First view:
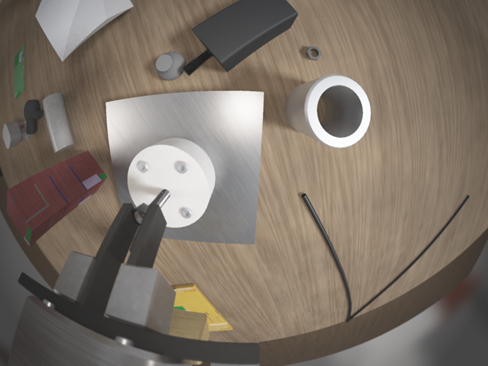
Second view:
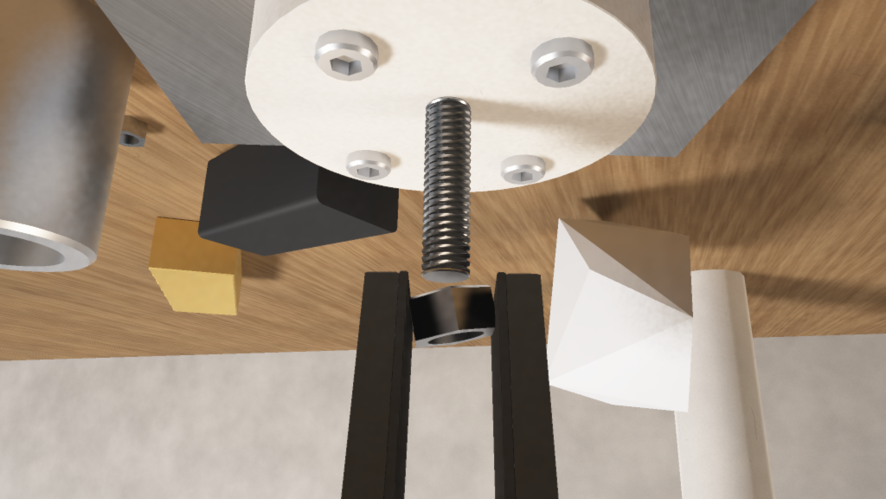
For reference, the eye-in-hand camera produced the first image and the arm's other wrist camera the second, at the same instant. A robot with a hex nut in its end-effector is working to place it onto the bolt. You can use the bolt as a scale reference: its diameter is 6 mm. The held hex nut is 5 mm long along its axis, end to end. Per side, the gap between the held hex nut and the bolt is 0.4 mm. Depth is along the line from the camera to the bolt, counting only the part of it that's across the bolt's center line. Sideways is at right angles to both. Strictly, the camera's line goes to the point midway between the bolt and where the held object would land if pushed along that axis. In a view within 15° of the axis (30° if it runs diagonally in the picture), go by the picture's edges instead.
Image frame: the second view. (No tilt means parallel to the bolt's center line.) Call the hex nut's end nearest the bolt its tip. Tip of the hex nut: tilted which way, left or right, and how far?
11° to the left

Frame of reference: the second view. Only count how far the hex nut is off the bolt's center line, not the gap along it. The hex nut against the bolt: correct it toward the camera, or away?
toward the camera
